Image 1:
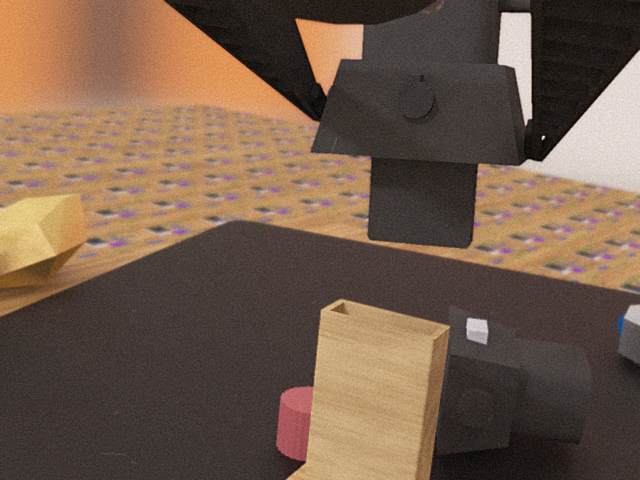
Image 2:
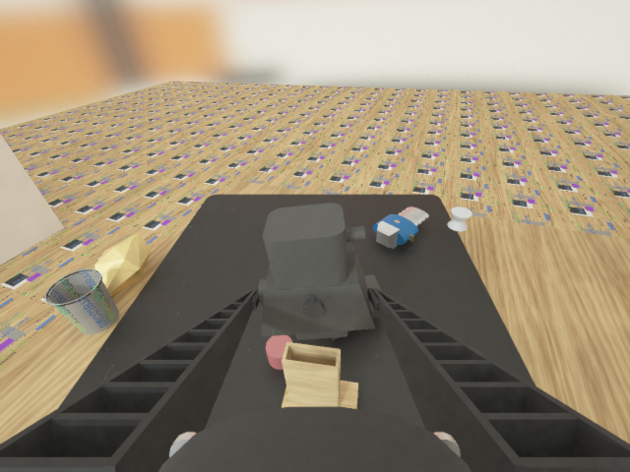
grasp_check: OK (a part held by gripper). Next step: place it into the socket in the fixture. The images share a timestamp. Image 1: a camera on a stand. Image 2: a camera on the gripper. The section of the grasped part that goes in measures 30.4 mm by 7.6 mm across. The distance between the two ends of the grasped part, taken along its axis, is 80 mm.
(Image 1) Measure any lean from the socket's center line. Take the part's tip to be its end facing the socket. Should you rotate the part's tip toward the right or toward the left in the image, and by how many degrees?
Toward the left, 3°
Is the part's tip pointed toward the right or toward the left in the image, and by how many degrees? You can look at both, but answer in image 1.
Toward the right, 3°
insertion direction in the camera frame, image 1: [-0.09, 0.96, 0.26]
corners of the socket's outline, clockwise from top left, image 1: (329, 310), (343, 302), (441, 326), (429, 335)
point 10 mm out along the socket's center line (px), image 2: (310, 346)
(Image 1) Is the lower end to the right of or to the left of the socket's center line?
right
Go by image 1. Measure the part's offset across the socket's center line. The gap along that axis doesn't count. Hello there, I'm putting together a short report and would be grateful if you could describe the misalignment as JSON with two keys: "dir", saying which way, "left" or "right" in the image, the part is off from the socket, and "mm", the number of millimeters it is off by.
{"dir": "right", "mm": 7.5}
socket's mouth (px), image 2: (311, 355)
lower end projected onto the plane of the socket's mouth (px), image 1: (409, 324)
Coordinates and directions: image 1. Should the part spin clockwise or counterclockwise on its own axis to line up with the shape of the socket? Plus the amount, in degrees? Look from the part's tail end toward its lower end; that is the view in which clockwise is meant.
10° clockwise
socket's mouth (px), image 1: (385, 318)
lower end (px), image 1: (419, 243)
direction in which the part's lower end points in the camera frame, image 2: [0.12, 0.83, 0.54]
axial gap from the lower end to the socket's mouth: 25.6 mm
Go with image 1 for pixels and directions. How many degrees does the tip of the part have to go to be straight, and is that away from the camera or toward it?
5°, away from the camera
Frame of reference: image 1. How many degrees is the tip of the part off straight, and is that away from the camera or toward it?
5°, toward the camera
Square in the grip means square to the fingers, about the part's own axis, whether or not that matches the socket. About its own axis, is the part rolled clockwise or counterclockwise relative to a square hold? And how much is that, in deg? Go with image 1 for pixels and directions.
0°
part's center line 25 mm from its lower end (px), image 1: (424, 158)
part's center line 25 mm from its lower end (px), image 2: (317, 304)
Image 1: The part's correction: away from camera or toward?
Away from the camera.
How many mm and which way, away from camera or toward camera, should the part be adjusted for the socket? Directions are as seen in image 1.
2.4 mm away from the camera.
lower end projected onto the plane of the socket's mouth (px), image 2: (323, 356)
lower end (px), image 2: (322, 333)
